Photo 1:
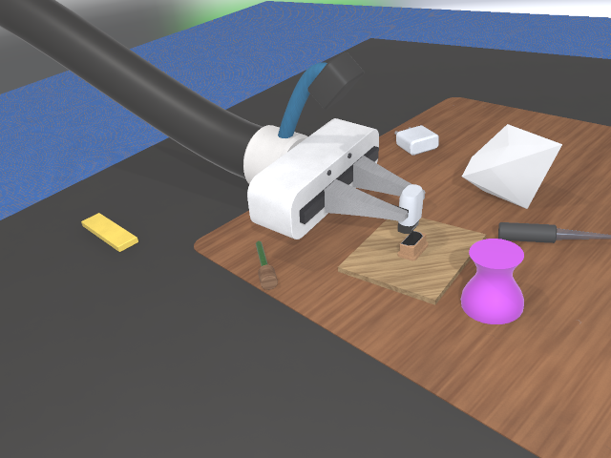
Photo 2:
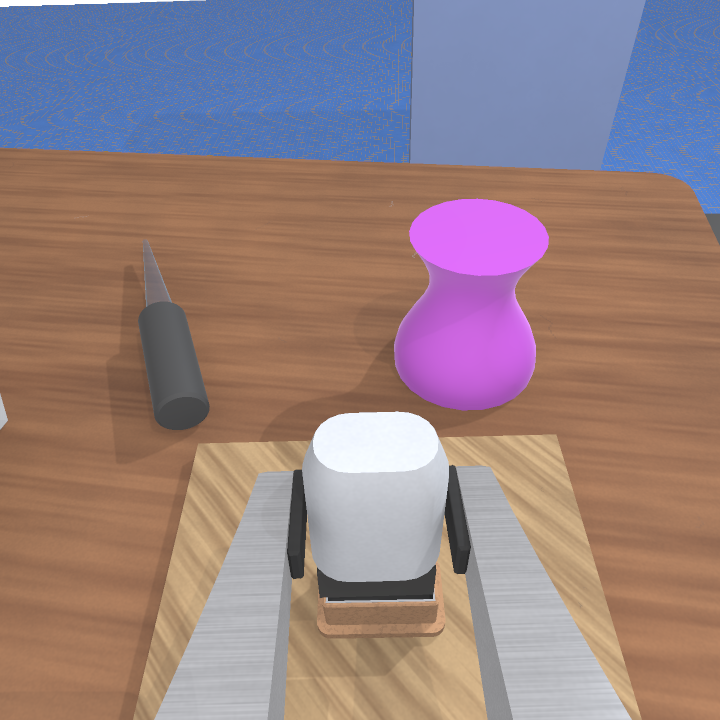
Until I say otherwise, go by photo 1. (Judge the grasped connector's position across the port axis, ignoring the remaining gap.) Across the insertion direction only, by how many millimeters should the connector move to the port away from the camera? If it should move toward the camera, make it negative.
-3 mm
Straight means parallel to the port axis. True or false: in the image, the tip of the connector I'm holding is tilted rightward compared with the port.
False
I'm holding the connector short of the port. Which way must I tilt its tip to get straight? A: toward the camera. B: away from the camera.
A
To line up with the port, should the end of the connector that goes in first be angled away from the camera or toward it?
toward
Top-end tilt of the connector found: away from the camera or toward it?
The top end is tilted 4° toward the camera.
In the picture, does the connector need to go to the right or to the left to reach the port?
It needs to go to the right.
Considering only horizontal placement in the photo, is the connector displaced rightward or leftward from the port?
It's displaced leftward.
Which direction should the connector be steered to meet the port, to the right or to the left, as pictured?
It should be steered to the right.
